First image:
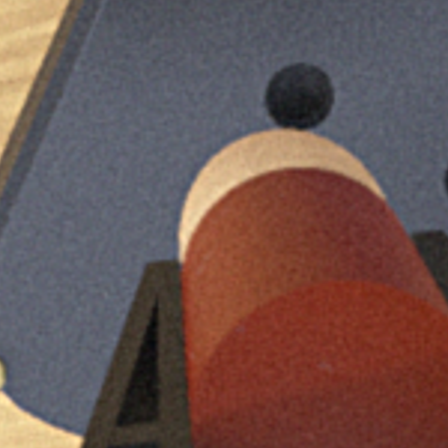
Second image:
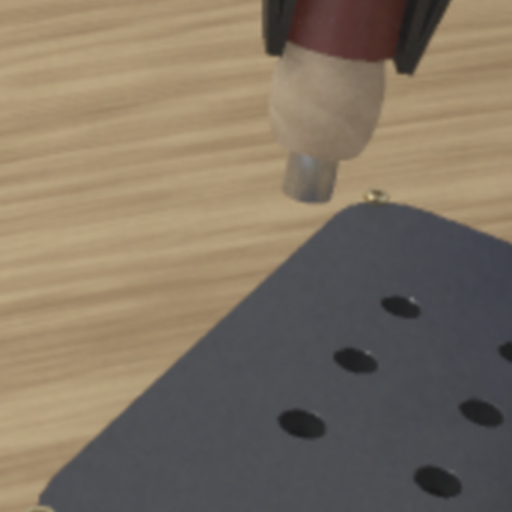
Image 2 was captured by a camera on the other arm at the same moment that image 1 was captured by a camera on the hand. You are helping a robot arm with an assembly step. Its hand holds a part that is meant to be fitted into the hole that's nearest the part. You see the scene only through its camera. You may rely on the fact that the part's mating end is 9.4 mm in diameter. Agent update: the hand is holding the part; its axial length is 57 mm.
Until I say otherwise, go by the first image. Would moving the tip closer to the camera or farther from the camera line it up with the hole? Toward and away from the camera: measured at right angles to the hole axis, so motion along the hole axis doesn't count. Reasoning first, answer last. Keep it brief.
The first image: tip at (268, 183), hole at (300, 98)
The second image: tip at (306, 194), hole at (302, 423)
Let g be the gap along the axis, d the offset away from the first image's camera, and s the offset to the right in the first image
s ≈ -6.6 mm
In the first image it looks 7.4 mm out along the axis: 0.31 g + 0.95 d + 0.05 s = 7.4
In the second image it looks 41.0 mm out along the axis: 0.83 g - 0.51 d + 0.24 s = 41.0
Solving: g = 46.9 mm, d = -7.2 mm
Answer: farther
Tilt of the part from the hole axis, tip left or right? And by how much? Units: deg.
left, 1°
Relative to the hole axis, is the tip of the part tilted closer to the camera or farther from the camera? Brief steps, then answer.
Tip at (268, 183)
50 mm back along its center line: (328, 378)
If it were straight, that would be at (323, 424)
The difference has a component of 41.5 px closer to the camera
At about 11.7 px/mm, that's 41.5 / 11.7 = 3.5 mm
Its rear end leans asin(3.5 / 50) = 4° that way, so its tip points farther from the camera
Answer: farther
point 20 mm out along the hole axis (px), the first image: (316, 145)
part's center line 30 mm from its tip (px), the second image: (338, 39)
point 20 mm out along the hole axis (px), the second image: (323, 338)
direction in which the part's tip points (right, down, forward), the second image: [-0.14, 0.80, 0.58]
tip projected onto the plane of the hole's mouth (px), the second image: (261, 401)
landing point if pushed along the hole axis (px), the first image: (241, 62)
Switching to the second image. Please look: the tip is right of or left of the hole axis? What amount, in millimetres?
left, 9.0 mm
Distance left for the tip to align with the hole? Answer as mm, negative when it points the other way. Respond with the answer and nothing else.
-9.0
